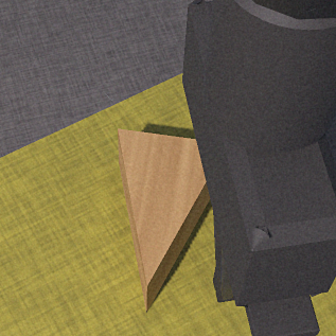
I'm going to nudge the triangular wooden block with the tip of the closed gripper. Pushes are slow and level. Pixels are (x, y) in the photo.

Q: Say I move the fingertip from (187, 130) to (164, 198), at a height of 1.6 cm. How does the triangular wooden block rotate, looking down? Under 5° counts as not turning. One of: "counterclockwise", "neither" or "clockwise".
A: neither
